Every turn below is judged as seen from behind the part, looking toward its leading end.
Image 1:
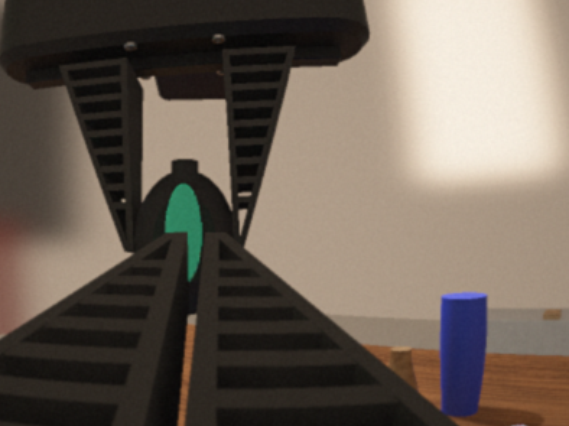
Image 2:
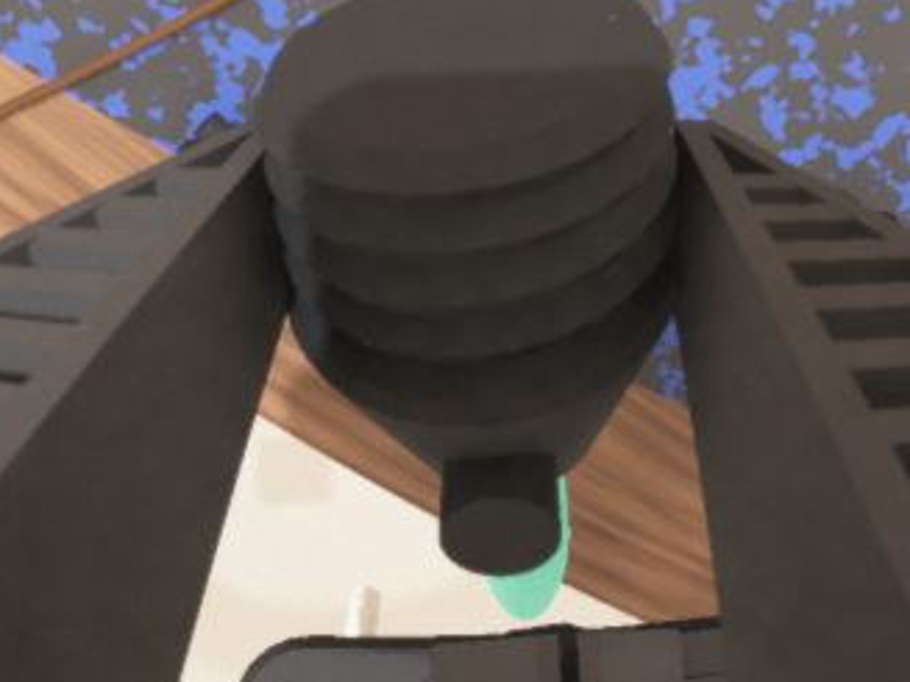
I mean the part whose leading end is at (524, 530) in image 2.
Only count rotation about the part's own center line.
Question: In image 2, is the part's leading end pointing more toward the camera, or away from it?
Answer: away
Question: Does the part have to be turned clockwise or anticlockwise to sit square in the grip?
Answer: clockwise
